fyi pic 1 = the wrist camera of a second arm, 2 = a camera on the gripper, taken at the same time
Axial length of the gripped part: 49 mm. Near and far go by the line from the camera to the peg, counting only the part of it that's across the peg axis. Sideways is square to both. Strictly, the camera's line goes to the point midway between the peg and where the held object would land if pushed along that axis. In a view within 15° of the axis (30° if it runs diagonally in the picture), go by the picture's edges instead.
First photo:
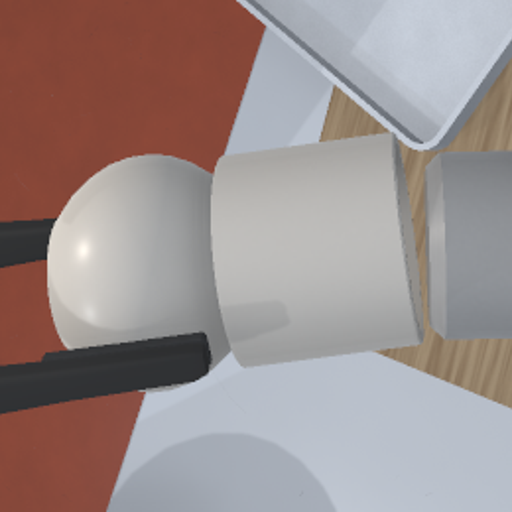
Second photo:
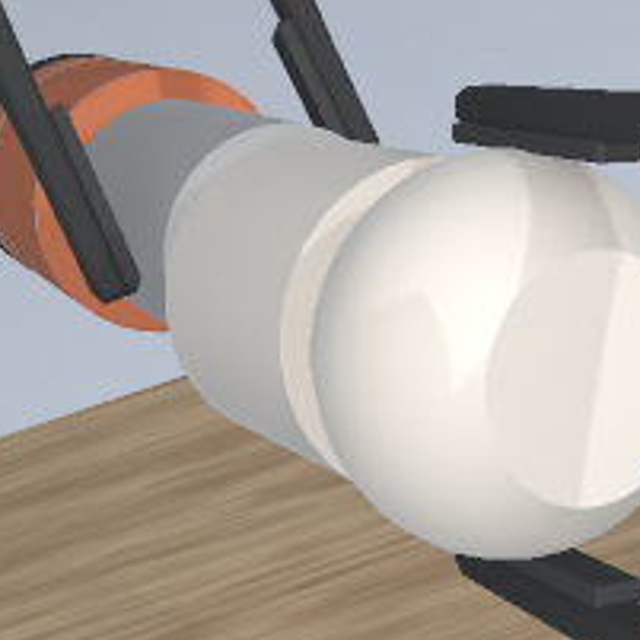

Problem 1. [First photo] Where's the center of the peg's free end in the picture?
(427, 245)
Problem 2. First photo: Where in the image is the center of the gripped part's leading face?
(409, 236)
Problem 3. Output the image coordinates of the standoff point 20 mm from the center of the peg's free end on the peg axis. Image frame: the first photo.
(283, 248)
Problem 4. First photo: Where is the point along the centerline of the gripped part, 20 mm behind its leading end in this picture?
(270, 255)
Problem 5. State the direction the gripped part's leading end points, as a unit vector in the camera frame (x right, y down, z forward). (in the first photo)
[0.99, -0.14, -0.04]
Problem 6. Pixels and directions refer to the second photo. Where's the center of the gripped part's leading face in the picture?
(302, 285)
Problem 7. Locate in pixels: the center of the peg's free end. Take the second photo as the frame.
(292, 251)
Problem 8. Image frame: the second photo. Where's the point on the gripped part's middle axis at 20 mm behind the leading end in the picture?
(403, 317)
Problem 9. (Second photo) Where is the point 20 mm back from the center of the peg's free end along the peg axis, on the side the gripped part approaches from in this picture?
(365, 281)
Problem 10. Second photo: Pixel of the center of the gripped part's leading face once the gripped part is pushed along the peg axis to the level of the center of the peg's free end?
(294, 281)
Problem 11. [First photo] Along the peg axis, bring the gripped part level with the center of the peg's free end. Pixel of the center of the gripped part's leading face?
(426, 235)
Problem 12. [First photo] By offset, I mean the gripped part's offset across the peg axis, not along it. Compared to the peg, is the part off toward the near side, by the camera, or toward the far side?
Toward the far side, 2.7 mm.
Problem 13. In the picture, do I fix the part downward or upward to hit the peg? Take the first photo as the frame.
Fix it downward in the picture.
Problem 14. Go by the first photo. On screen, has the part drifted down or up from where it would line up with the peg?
Up
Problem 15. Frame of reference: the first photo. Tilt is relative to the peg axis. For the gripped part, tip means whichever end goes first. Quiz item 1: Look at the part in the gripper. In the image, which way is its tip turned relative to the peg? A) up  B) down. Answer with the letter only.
A
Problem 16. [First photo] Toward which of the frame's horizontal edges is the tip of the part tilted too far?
Toward the top edge
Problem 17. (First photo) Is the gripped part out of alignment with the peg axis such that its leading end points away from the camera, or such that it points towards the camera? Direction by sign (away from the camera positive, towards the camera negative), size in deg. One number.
-4
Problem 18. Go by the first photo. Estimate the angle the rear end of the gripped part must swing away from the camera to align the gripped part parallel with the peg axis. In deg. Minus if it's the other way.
-4
